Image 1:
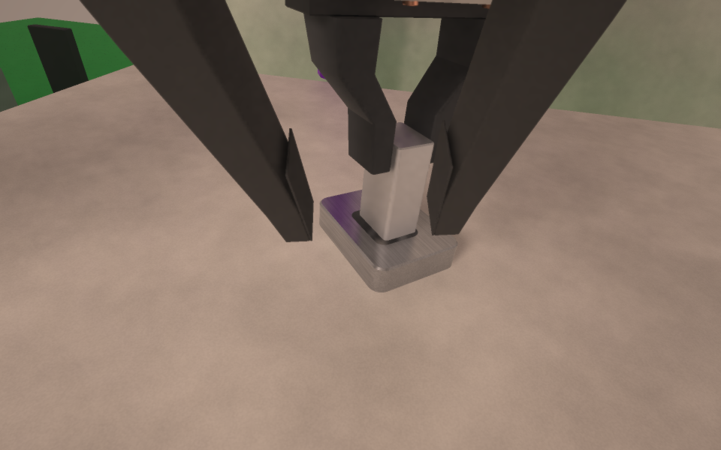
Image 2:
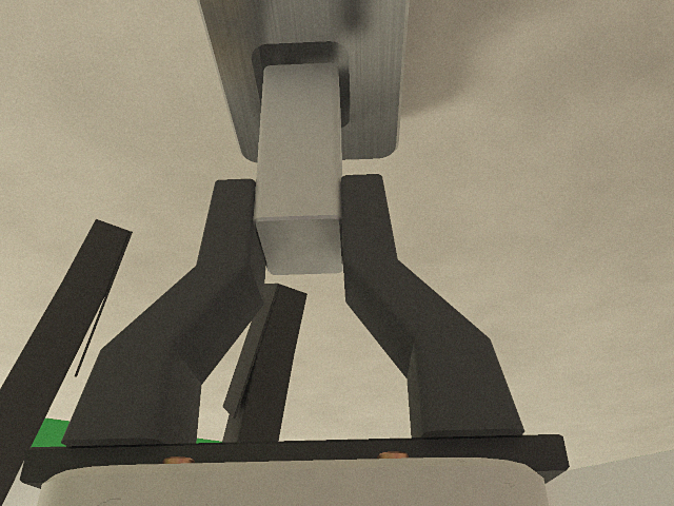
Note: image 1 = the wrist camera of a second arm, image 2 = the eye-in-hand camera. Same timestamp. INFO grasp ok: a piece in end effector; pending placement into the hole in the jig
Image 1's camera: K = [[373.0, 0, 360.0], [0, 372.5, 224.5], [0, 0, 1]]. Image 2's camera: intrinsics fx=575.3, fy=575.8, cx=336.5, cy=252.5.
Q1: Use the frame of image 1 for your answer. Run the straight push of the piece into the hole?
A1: Yes. It's lined up and straight, so push it straight in.
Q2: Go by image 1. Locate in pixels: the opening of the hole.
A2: [384, 223]
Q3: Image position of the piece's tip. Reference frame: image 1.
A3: [386, 223]
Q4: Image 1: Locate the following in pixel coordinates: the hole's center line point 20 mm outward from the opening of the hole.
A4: [389, 189]
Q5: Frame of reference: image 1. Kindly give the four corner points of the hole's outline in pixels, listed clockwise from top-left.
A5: [348, 212], [387, 203], [421, 234], [379, 247]
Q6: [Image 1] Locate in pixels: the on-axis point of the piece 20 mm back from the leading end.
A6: [392, 189]
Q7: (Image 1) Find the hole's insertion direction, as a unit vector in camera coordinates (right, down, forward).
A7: [-0.08, 0.81, 0.58]
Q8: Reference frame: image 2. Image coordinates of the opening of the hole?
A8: [303, 90]
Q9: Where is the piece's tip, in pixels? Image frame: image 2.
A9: [304, 99]
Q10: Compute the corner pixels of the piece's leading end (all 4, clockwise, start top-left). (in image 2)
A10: [265, 65], [335, 62], [339, 128], [277, 131]
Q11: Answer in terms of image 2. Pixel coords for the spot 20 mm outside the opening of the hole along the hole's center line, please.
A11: [302, 146]
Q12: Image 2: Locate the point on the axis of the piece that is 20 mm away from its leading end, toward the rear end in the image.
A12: [303, 155]
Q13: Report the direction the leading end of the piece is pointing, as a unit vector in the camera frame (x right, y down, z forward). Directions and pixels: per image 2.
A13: [-0.01, -0.86, 0.51]
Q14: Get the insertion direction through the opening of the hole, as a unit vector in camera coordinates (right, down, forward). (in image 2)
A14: [-0.01, -0.86, 0.52]
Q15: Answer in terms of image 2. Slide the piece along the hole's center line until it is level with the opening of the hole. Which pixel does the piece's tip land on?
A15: [304, 95]
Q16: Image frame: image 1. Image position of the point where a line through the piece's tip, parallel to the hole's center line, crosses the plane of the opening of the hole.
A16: [386, 225]
